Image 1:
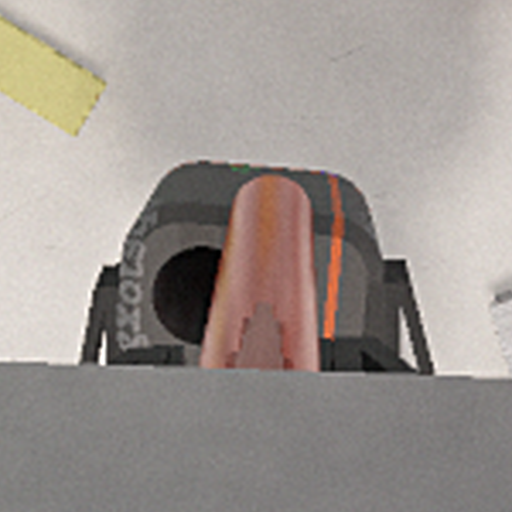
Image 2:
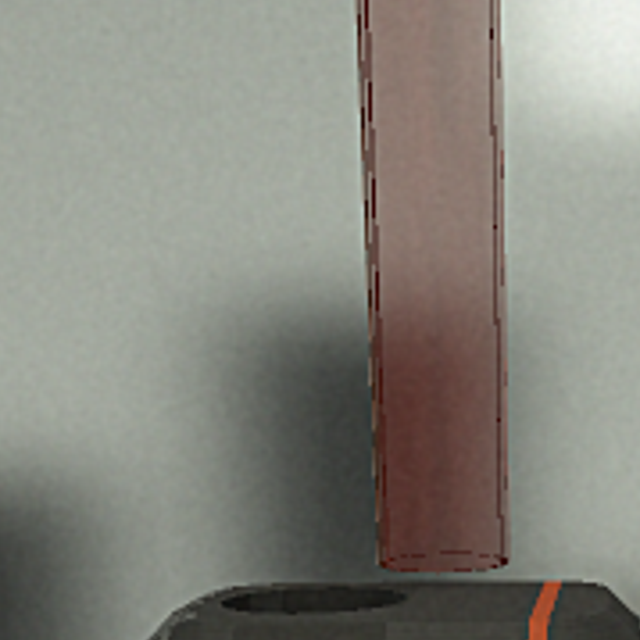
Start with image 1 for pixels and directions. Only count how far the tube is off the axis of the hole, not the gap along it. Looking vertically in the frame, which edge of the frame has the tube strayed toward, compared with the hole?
The top edge
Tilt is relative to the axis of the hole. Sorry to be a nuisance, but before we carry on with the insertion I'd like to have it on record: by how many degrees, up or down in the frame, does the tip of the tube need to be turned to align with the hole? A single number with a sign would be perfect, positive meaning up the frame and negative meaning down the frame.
-2°
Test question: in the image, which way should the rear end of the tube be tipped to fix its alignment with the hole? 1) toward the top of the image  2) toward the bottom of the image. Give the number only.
1
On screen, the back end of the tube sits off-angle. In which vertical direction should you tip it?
Up
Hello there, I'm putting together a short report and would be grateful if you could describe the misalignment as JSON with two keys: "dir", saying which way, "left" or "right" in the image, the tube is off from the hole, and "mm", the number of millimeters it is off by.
{"dir": "right", "mm": 9}
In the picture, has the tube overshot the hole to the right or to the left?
It has overshot to the right.
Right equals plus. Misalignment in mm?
9 mm
